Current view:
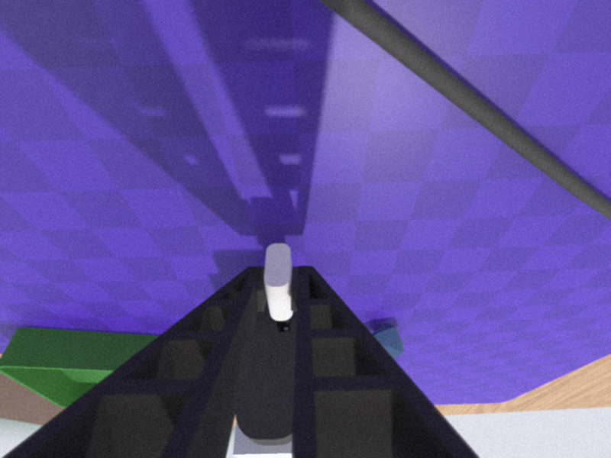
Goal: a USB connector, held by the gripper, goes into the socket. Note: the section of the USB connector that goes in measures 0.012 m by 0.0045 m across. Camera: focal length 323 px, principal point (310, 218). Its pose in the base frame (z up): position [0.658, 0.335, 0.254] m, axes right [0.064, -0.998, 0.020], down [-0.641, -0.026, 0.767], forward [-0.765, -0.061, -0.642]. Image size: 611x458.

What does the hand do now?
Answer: It's lined up and straight, so slide it straight in.
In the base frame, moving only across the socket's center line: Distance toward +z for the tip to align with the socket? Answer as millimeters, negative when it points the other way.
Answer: 0
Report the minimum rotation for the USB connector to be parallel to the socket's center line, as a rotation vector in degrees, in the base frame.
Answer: [0, 0, 0]
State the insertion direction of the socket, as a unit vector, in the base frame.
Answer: [-1.00, -0.05, 0.00]
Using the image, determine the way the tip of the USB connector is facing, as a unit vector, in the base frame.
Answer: [-1.00, -0.05, 0.00]
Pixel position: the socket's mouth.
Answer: (284, 317)
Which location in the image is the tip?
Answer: (283, 313)
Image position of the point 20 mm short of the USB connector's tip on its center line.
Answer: (280, 289)
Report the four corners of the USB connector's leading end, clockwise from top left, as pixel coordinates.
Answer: (278, 299), (289, 298), (289, 327), (277, 328)
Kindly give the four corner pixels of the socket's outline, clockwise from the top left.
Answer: (278, 302), (290, 302), (289, 332), (277, 332)
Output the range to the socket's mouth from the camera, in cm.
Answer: 13.7 cm
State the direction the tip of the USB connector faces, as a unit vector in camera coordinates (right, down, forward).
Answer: [-0.01, 0.64, 0.77]
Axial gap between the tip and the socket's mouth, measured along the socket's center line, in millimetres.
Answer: 4 mm
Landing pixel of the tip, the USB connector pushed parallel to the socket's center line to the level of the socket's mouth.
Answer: (284, 317)
